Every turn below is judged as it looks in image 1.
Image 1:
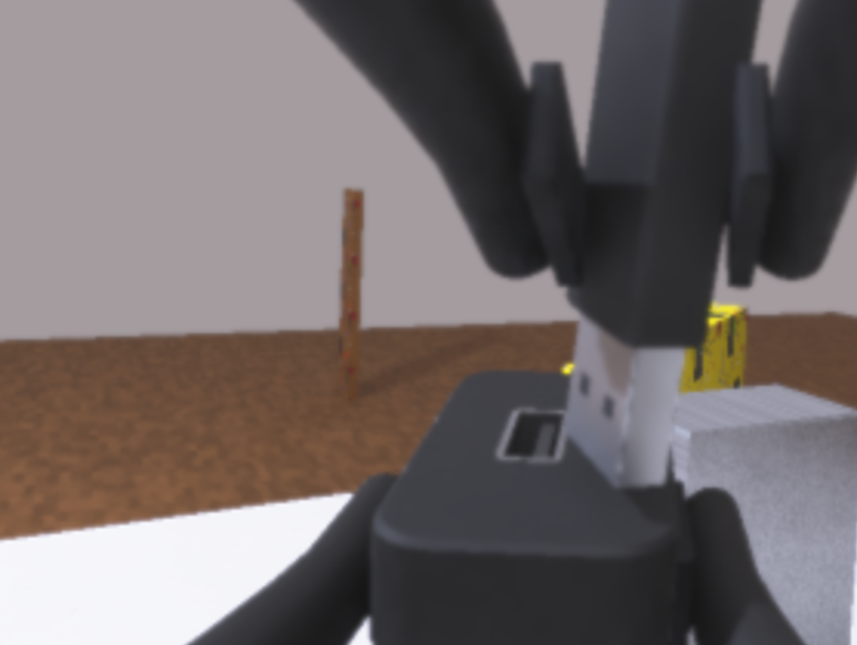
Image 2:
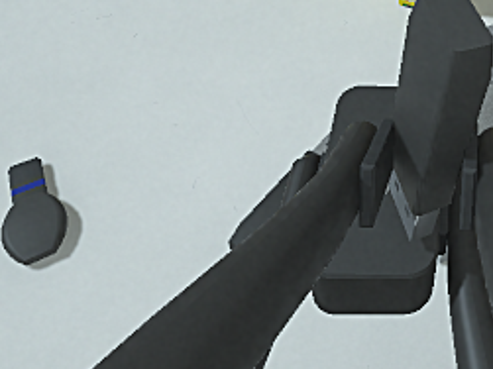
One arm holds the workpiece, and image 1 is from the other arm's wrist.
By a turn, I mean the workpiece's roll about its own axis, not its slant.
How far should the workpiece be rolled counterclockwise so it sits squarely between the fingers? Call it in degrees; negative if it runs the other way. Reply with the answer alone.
-28
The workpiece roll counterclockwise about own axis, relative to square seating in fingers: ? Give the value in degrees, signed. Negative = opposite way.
28
